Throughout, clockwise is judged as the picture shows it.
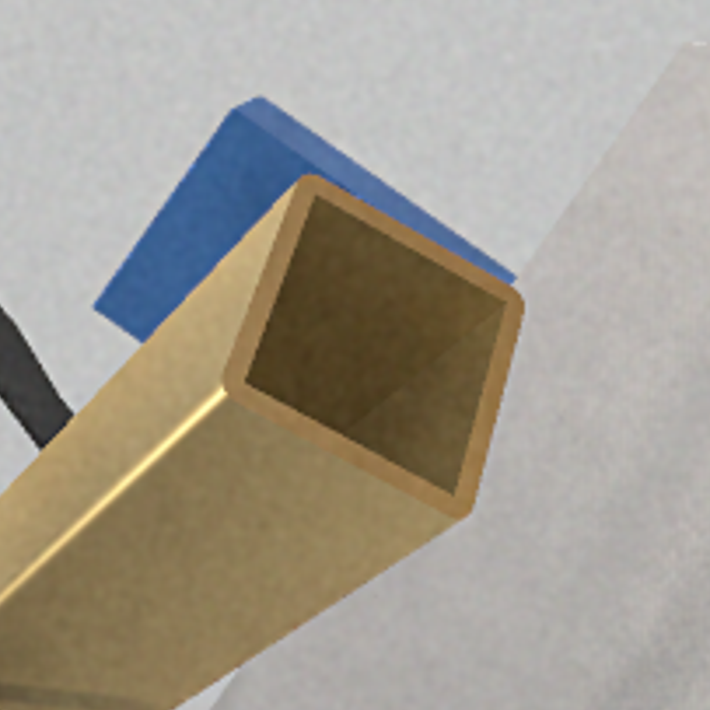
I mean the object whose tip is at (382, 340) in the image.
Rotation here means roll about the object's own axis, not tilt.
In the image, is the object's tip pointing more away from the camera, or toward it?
Toward

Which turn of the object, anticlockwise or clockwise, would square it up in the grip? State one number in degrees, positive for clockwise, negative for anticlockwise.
15
